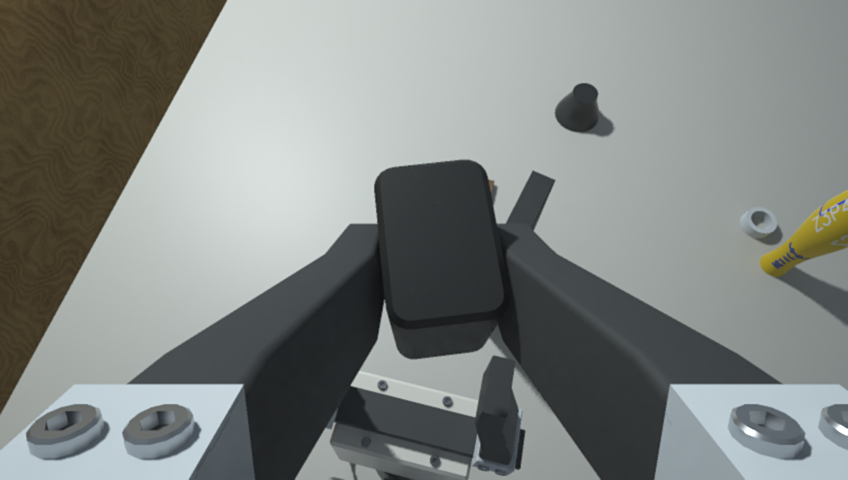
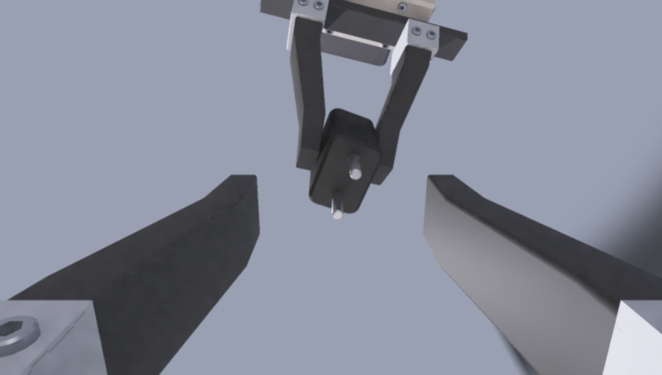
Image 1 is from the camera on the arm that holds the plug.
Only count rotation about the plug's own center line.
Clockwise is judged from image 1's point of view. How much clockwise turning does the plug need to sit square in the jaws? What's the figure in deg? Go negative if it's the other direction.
7.0
